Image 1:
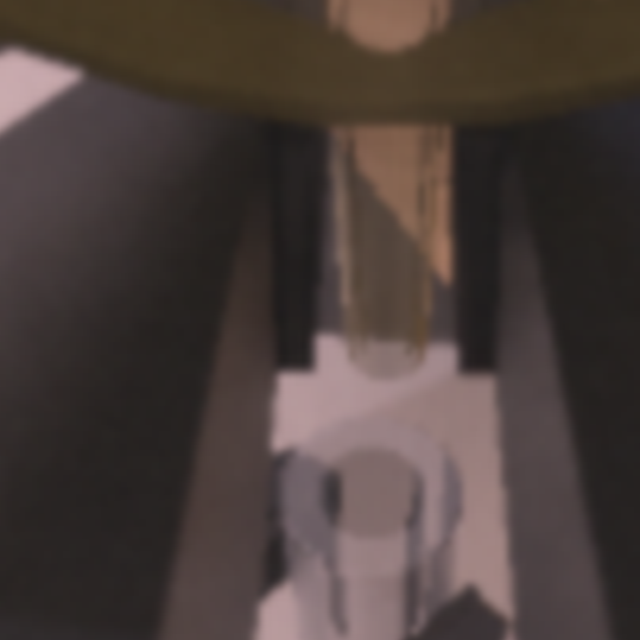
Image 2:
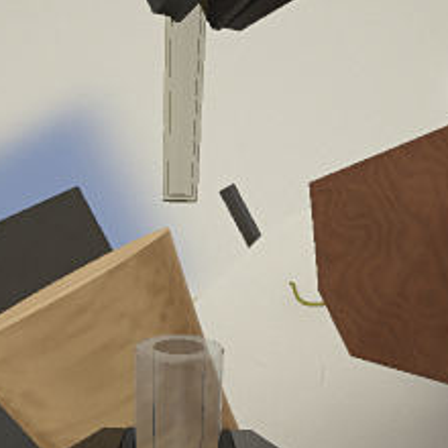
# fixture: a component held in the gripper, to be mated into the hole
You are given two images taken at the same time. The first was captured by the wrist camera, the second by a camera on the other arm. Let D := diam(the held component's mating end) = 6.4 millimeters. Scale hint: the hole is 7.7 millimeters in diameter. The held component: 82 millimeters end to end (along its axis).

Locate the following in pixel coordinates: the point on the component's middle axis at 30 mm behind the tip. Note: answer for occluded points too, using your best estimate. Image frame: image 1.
[387, 107]
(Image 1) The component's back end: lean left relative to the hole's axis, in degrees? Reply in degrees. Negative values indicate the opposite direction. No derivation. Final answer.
0
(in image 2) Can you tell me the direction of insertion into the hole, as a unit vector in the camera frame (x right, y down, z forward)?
[-0.03, 0.99, 0.12]
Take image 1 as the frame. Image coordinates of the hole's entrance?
[372, 492]
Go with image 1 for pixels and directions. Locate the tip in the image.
[386, 347]
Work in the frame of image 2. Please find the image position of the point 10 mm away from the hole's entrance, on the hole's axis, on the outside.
[180, 282]
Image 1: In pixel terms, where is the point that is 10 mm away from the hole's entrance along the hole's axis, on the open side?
[371, 440]
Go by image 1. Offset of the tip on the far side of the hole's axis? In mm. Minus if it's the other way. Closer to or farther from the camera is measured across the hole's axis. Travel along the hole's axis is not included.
1.7
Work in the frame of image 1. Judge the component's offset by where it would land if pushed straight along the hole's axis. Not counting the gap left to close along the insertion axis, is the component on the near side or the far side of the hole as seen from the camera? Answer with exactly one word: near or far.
far
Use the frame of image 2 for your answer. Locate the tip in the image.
[179, 201]
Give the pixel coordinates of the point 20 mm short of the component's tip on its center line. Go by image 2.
[184, 66]
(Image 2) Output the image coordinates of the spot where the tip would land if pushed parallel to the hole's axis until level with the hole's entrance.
[176, 342]
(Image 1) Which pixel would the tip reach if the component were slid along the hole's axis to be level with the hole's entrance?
[386, 471]
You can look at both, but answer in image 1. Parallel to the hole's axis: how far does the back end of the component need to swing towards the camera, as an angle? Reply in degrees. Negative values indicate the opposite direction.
-1
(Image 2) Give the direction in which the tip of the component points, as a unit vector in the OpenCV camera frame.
[-0.03, 0.99, 0.13]
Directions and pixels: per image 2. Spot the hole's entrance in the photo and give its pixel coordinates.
[179, 346]
